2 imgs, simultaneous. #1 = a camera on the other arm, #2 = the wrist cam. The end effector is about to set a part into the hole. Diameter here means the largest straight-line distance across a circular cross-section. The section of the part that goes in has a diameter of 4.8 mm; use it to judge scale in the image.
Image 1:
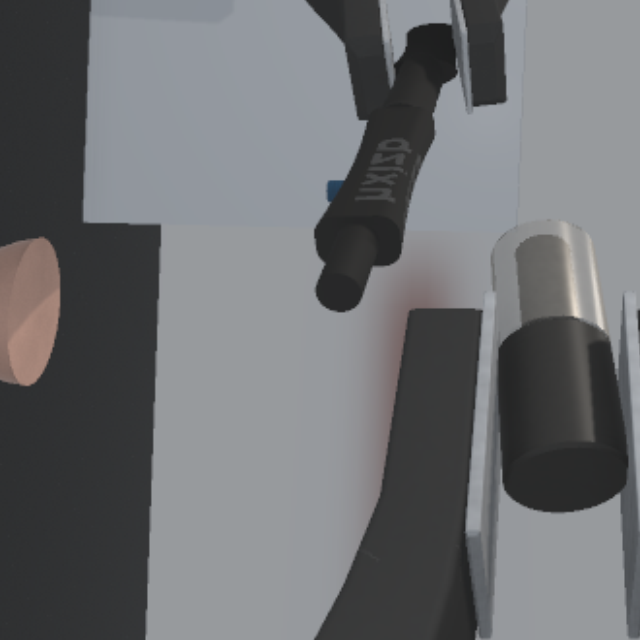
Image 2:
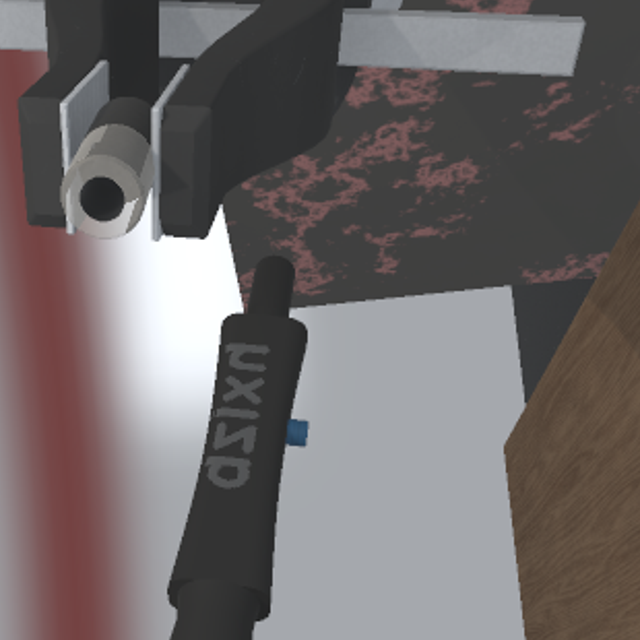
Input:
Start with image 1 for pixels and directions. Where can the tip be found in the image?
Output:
(338, 293)
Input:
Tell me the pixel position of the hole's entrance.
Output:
(542, 253)
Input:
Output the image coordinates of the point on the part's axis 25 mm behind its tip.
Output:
(379, 187)
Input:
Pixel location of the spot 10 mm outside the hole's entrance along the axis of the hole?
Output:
(535, 183)
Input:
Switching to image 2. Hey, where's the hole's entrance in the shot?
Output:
(102, 199)
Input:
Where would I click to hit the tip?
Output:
(275, 270)
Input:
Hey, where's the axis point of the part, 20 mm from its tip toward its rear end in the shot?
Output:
(253, 398)
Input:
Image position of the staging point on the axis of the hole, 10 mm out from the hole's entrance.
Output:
(88, 232)
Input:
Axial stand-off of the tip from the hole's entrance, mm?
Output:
3 mm
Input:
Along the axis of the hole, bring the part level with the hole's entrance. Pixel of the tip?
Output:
(275, 260)
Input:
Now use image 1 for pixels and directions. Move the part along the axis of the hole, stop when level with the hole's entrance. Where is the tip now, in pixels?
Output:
(336, 314)
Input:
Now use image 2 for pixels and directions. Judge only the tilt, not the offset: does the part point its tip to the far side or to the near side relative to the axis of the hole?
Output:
Near side
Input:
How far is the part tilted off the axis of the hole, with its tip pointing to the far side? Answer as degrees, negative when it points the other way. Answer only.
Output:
-18
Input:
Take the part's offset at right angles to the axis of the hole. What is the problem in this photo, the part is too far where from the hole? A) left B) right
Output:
B
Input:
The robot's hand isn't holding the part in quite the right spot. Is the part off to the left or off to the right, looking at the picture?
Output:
It's off to the right.
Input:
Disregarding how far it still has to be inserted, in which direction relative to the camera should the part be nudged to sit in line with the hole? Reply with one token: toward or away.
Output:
toward
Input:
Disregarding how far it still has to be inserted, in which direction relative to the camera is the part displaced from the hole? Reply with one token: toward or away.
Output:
away
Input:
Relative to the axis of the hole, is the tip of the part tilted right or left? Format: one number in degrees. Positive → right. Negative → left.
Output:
1
